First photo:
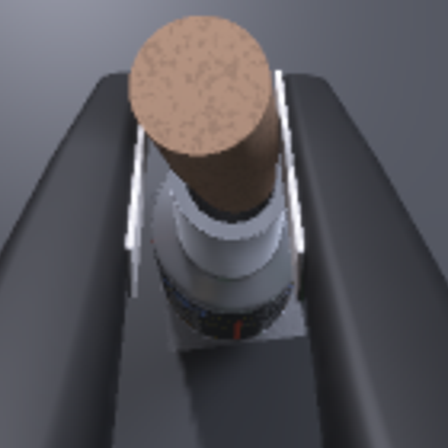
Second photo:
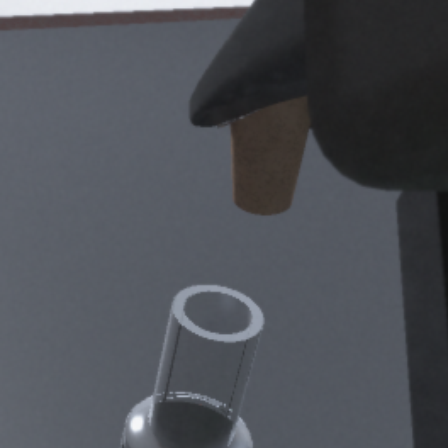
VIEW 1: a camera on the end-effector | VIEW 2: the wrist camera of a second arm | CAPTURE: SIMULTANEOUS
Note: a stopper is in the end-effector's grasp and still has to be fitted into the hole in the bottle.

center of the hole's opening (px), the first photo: (230, 174)
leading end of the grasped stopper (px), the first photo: (234, 167)
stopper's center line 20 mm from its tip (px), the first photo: (215, 122)
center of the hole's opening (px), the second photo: (218, 312)
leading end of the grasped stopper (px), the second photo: (262, 199)
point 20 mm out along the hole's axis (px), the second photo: (234, 240)
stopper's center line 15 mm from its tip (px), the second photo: (268, 135)
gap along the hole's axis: 36 mm
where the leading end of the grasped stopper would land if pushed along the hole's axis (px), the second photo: (229, 334)
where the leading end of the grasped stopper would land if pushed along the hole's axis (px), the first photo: (231, 224)

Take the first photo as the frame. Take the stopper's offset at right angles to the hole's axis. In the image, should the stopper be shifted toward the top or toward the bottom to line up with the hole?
Toward the top

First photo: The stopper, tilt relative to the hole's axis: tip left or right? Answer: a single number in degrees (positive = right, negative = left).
8

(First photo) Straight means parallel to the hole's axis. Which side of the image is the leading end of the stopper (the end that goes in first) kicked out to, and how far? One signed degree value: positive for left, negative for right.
-8°

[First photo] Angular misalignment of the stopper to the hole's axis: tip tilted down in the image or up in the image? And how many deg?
1° down

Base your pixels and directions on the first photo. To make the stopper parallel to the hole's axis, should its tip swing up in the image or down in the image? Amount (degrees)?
1° up
